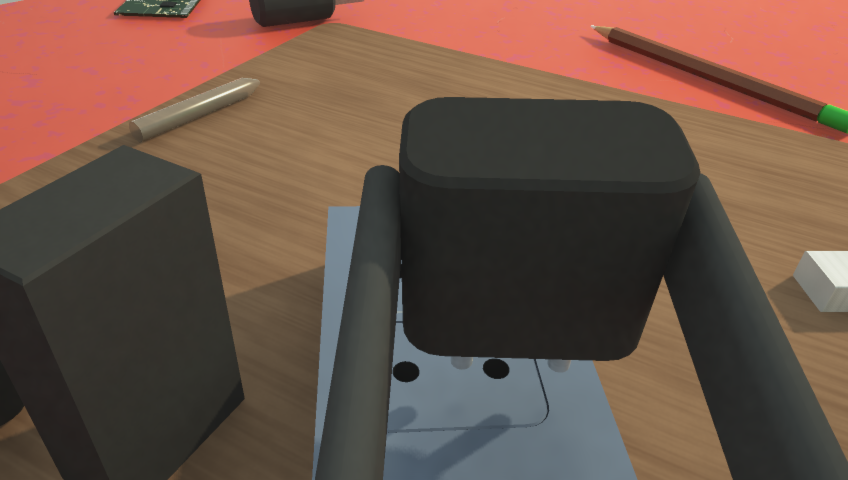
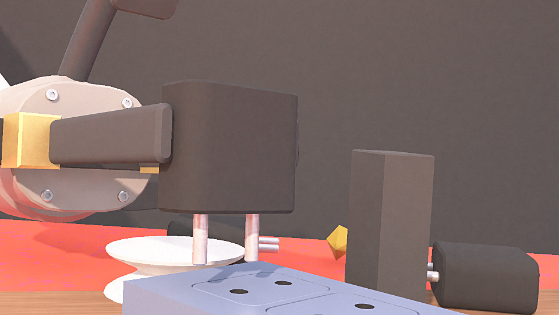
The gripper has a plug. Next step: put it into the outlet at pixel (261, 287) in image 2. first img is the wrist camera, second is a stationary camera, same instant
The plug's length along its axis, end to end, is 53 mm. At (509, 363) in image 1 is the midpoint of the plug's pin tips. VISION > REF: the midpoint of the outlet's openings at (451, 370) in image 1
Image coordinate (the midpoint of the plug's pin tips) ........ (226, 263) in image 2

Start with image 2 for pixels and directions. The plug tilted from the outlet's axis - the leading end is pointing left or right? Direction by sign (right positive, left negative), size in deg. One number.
1
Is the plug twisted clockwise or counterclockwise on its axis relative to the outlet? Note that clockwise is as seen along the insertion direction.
Clockwise
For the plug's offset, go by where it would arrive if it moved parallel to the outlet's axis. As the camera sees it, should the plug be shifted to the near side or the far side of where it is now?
the far side
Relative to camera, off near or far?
Near
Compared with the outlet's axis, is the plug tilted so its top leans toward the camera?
No
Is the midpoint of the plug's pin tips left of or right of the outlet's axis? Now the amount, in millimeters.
Left, 11.3 mm
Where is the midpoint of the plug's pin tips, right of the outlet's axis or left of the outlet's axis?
Left
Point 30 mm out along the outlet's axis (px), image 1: (463, 259)
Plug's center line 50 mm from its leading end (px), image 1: (543, 152)
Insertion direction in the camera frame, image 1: [-0.04, 0.79, 0.61]
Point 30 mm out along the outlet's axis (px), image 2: (267, 190)
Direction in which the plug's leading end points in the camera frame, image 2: [-0.03, 1.00, -0.04]
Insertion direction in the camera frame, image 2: [-0.05, 1.00, 0.04]
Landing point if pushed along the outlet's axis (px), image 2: (224, 288)
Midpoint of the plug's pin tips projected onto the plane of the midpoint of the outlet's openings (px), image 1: (505, 388)
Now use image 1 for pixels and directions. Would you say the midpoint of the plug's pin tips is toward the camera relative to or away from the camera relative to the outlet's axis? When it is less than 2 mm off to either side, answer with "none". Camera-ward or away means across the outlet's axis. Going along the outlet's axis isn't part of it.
Toward
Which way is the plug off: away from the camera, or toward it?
toward
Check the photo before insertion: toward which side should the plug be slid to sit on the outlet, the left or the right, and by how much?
The left, 11.5 mm
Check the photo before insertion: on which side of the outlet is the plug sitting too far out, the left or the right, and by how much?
The right, 11.5 mm
